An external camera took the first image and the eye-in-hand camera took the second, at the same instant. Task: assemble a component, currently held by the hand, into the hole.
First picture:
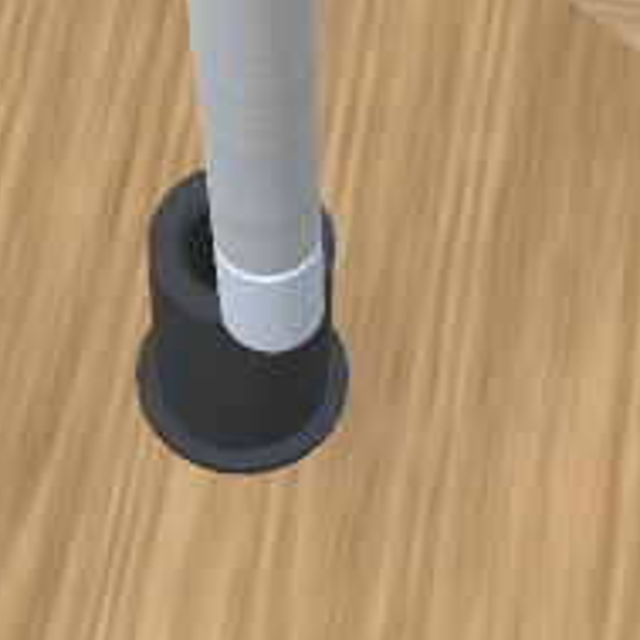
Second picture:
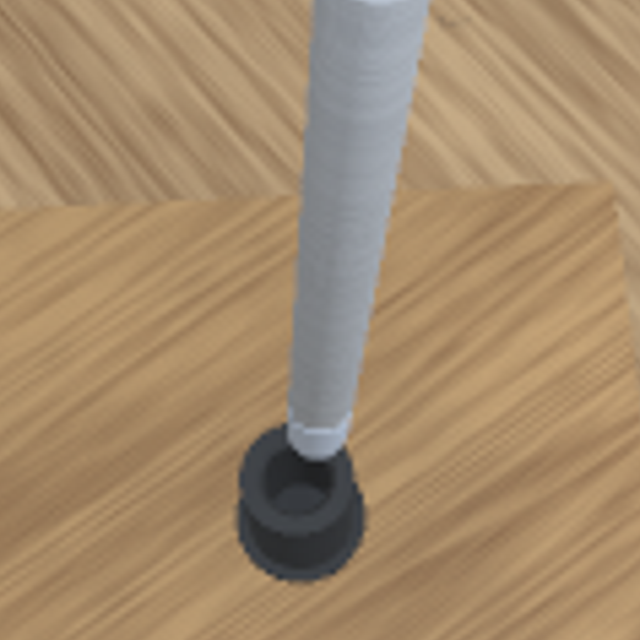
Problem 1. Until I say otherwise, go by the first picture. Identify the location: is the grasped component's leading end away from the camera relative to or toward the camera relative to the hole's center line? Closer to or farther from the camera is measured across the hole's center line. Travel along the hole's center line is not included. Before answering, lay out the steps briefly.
The first picture: lower end at (273, 310), hole at (241, 242)
The second picture: lower end at (317, 430), hole at (296, 477)
Let g be the gap along the axis, d the offset away from the first picture's camera, and s the offset to the right in the first picture
s ≈ 2.9 mm
In the first picture it looks -6.0 mm out along the axis: 0.51 g + 0.86 d - 0.01 s = -6.0
In the second picture it looks 6.6 mm out along the axis: 0.25 g - 0.61 d + 0.75 s = 6.6
Solving: g = 0.3 mm, d = -7.1 mm
=> Toward

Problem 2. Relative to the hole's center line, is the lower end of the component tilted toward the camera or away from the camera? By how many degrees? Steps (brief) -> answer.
Lower end at (273, 310)
30 mm back along its center line: (260, 133)
If it were straight, that would be at (275, 122)
The difference has a component of 10.6 px toward the camera
At about 10.83 px/mm, that's 10.6 / 10.83 = 1.0 mm
Its back end leans asin(1.0 / 30) = 2° that way, so its lower end points away from the camera
=> 2 deg away

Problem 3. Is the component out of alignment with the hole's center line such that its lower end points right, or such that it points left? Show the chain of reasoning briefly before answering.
Lower end at (273, 310)
30 mm back along its center line: (260, 133)
If it were straight, that would be at (275, 122)
The difference has a component of 14.7 px left
At about 12.73 px/mm, that's 14.7 / 12.73 = 1.2 mm
Its back end leans asin(1.2 / 30) = 2° that way, so its lower end points right
=> Right
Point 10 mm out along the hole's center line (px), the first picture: (240, 182)
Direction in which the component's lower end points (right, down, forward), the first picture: [0.01, 0.38, 0.92]
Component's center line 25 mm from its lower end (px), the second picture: (323, 378)
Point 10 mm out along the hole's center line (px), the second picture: (294, 459)
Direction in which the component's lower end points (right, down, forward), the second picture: [-0.07, 0.35, 0.93]
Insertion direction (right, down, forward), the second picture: [-0.02, 0.36, 0.93]
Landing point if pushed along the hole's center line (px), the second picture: (317, 430)
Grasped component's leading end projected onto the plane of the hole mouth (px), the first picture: (273, 312)
